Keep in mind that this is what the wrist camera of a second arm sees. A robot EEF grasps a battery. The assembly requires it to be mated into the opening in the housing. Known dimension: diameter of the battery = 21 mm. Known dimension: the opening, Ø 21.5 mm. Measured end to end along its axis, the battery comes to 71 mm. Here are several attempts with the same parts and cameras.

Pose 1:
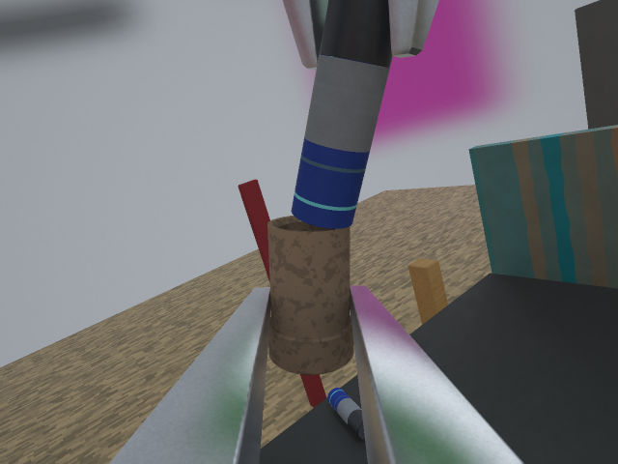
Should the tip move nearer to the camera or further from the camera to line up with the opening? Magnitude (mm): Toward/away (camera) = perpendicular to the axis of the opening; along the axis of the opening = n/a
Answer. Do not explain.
Further, 3.4 mm

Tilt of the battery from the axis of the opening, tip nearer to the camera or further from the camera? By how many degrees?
Further, 8°
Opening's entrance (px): [308, 222]

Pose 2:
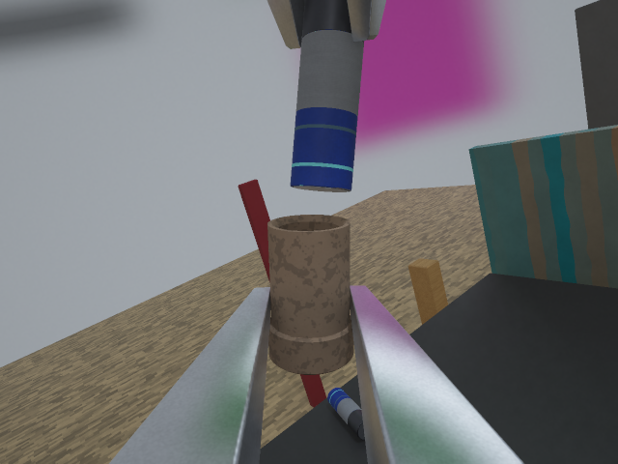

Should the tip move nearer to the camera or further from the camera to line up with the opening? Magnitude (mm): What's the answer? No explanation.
Nearer, 1.2 mm

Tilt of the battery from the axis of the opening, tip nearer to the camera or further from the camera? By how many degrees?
Nearer, 12°
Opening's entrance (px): [308, 222]

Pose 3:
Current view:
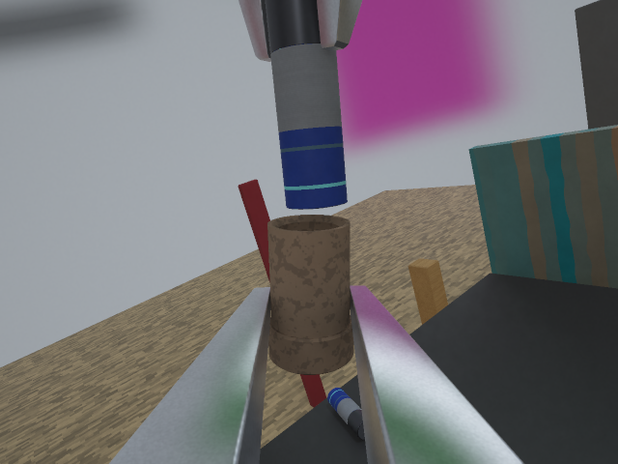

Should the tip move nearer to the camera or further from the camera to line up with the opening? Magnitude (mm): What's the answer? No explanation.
Further, 0.3 mm

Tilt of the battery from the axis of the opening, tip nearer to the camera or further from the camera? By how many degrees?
Nearer, 3°
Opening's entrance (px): [308, 222]

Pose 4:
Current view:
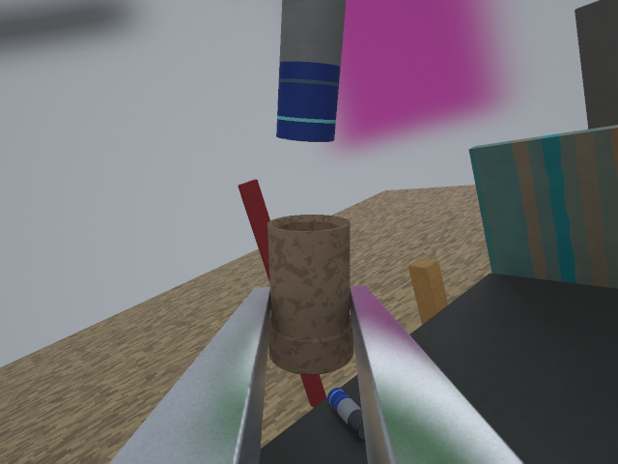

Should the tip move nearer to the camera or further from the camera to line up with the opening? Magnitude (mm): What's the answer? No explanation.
Nearer, 13.6 mm

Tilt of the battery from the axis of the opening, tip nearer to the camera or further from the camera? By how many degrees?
Further, 4°
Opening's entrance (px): [308, 222]

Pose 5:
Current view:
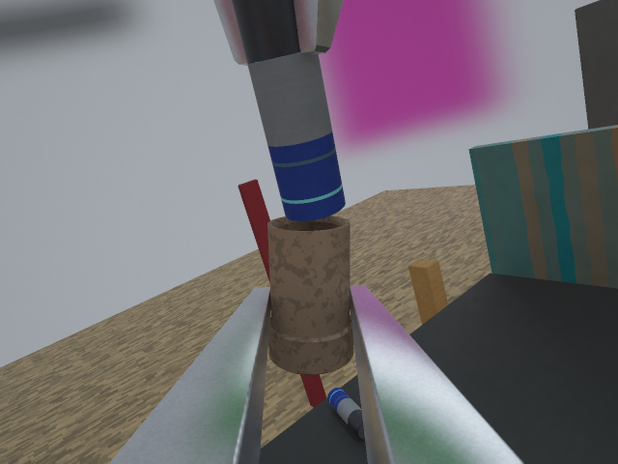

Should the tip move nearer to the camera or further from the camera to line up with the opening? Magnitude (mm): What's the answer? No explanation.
Further, 0.8 mm

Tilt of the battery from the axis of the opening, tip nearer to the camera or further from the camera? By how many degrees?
Further, 10°
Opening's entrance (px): [308, 222]

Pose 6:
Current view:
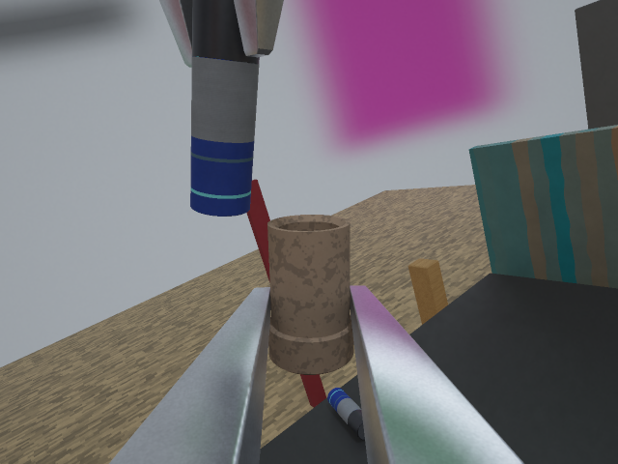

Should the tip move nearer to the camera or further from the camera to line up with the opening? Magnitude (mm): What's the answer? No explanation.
Nearer, 10.3 mm

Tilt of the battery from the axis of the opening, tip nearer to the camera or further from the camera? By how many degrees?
Further, 8°
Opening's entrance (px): [308, 222]

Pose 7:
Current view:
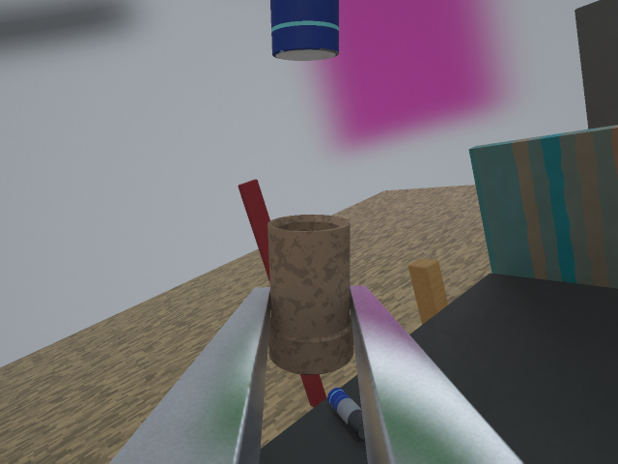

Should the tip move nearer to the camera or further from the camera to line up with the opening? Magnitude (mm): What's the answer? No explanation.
0.0 mm

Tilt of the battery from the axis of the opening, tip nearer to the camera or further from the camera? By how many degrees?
0°
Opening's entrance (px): [308, 222]

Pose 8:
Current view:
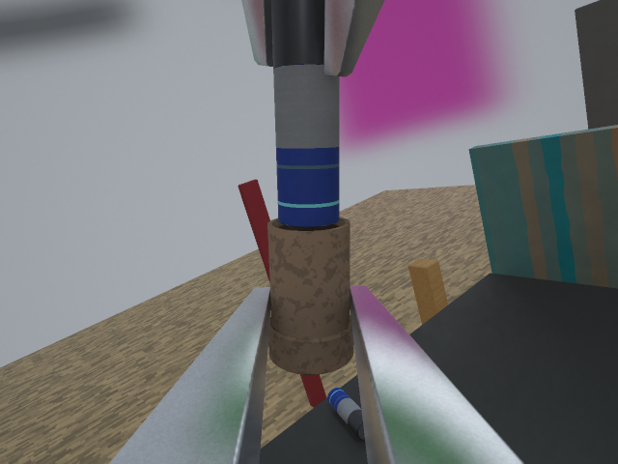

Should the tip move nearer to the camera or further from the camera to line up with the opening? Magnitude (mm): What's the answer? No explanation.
0.0 mm

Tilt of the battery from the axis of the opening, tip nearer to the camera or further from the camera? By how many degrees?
0°
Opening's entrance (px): [308, 222]
